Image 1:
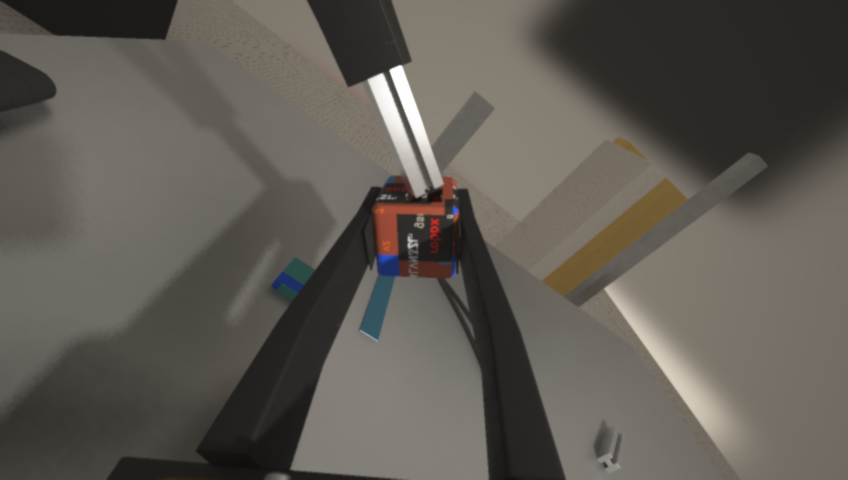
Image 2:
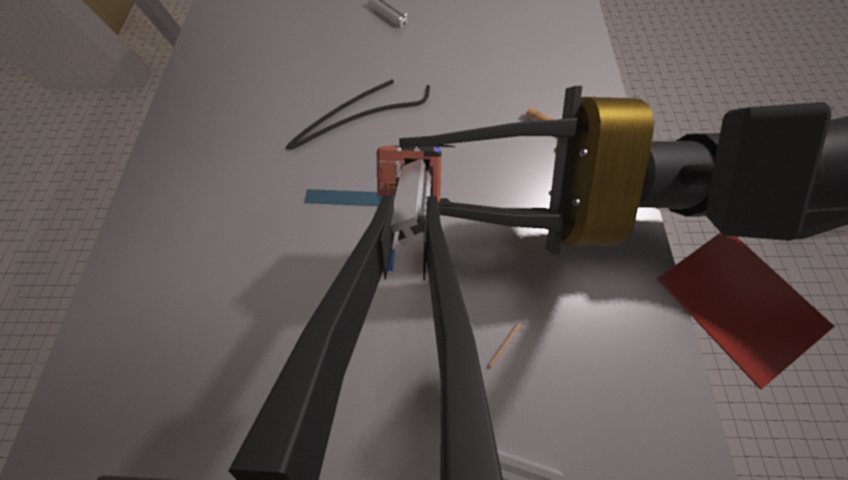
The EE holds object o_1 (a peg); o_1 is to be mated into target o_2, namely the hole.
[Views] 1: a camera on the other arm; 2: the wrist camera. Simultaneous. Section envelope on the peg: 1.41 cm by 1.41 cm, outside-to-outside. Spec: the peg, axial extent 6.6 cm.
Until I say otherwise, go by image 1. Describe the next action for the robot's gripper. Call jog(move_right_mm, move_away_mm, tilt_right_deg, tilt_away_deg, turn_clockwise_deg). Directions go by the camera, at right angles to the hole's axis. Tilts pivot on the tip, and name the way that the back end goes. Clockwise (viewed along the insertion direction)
jog(-0.5, 0.1, 20, -2, 25)
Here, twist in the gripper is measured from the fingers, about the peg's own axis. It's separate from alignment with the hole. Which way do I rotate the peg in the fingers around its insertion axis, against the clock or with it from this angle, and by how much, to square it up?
With the clock, 25°
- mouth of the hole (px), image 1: [424, 194]
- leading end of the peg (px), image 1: [425, 188]
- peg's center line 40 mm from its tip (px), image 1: [391, 102]
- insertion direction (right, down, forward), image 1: [0.00, 0.88, 0.48]
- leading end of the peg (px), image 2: [416, 171]
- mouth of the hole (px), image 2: [416, 171]
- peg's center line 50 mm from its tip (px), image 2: [410, 214]
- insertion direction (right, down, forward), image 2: [0.04, -0.27, 0.96]
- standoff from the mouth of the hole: 3.2 mm
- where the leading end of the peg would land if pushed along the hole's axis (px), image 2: [416, 171]
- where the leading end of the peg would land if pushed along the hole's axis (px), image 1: [425, 194]
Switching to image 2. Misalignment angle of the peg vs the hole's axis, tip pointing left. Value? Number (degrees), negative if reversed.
0
